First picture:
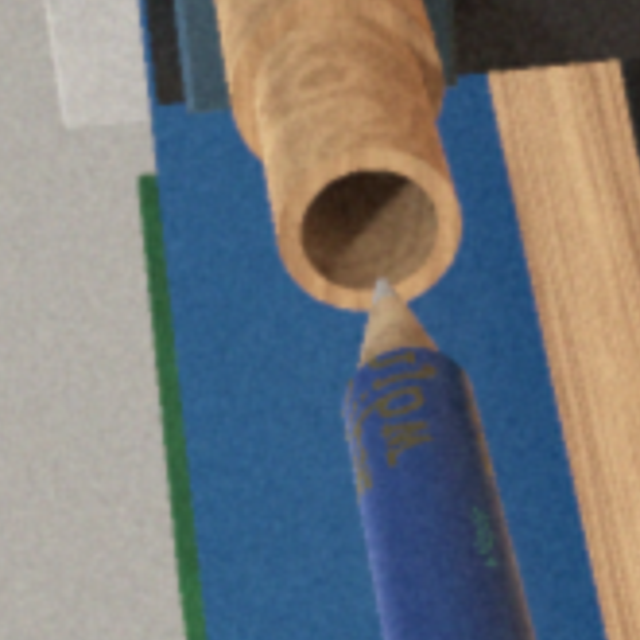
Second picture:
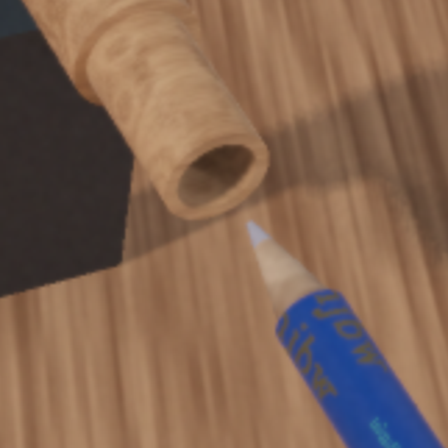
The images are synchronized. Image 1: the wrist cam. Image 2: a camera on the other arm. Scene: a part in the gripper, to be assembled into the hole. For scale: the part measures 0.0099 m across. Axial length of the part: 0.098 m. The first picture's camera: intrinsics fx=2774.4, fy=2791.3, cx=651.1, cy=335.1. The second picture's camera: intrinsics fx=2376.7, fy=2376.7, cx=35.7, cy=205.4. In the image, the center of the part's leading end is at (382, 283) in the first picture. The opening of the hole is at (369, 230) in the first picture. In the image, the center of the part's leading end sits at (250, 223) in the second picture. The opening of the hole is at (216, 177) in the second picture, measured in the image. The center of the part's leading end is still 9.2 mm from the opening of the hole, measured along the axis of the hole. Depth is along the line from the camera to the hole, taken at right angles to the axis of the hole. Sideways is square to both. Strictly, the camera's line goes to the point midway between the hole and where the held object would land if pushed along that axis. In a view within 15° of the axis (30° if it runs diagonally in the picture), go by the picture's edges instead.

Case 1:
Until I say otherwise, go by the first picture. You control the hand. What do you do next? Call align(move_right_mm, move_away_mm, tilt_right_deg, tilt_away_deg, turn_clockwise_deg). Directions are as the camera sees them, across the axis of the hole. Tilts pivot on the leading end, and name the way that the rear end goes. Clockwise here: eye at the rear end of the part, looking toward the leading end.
align(-0.1, 0.3, 0, 0, 0)
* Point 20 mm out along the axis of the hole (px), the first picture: (398, 358)
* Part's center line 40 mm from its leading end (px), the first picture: (447, 583)
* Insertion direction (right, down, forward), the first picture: [-0.20, -0.52, 0.83]
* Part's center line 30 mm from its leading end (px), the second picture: (357, 390)
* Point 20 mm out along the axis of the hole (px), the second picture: (285, 282)
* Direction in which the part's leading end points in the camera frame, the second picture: [-0.38, -0.67, 0.64]
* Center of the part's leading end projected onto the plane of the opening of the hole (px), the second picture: (219, 176)
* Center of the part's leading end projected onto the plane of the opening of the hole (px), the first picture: (369, 227)
